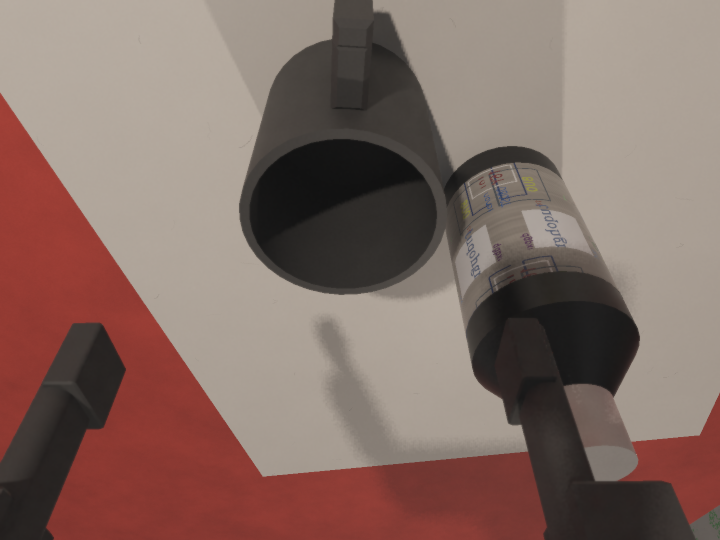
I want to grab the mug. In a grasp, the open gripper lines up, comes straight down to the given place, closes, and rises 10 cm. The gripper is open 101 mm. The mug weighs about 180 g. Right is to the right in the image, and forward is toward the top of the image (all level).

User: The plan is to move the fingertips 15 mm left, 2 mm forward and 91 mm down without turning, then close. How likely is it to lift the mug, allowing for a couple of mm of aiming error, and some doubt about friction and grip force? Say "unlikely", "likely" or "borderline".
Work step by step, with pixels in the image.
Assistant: Open fingertips: [152, 156] and [414, 153]
Their height above the table: 45 mm
Way in: a finger hits the mug at [443, 198].
Answer: unlikely
